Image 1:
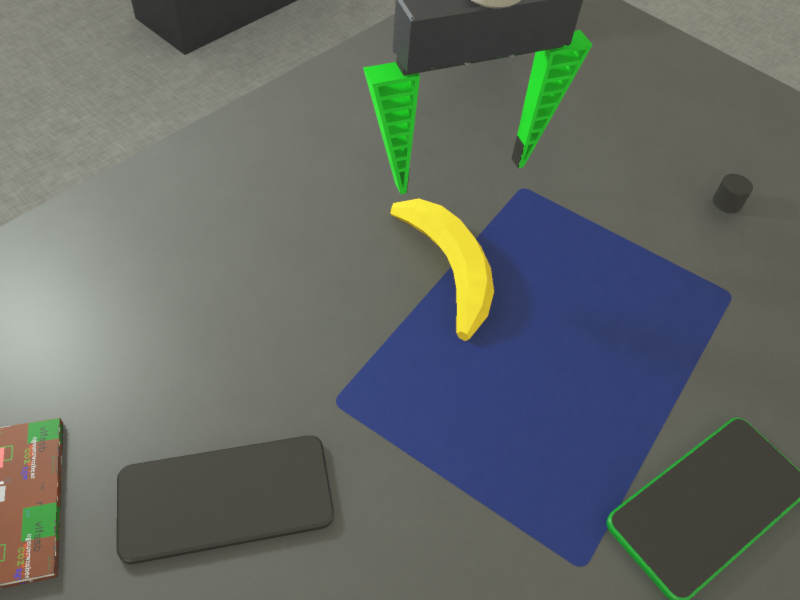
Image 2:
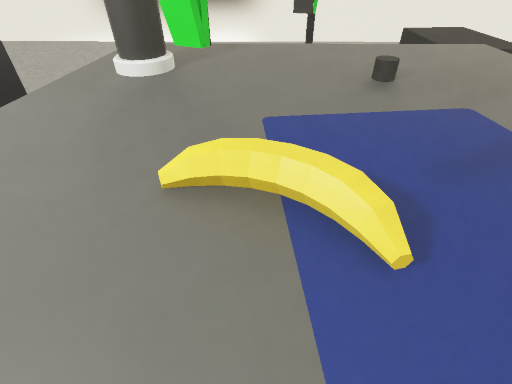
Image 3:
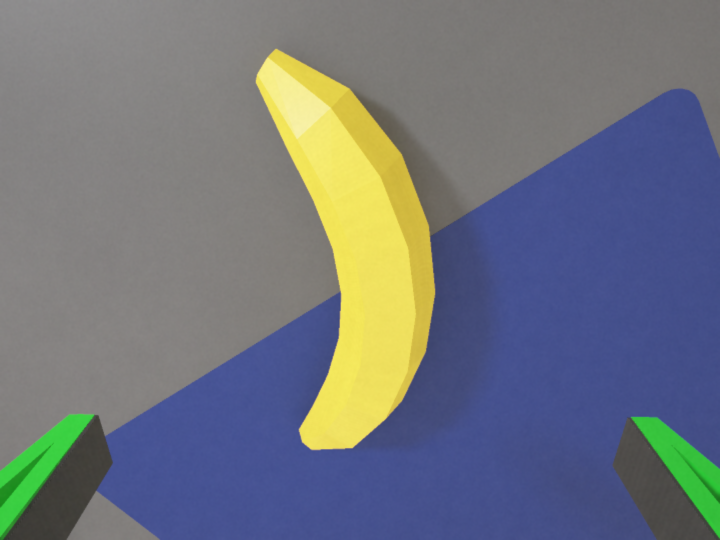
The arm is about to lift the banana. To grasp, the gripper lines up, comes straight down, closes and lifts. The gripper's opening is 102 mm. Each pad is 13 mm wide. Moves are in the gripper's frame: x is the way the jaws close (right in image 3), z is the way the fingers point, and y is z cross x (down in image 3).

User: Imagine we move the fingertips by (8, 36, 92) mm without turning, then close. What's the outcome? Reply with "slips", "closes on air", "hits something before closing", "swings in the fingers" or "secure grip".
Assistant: secure grip

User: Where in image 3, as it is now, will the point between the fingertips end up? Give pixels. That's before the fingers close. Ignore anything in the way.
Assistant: (382, 337)

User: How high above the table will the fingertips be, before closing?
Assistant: 10 mm

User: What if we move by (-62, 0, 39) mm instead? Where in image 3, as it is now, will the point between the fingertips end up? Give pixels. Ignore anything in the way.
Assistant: (138, 332)

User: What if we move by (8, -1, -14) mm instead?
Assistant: (411, 496)

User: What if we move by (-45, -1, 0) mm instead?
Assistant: (133, 437)

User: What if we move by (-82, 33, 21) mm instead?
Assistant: (58, 470)

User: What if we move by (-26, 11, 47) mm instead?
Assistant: (274, 351)

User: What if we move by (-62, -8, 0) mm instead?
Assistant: (38, 408)
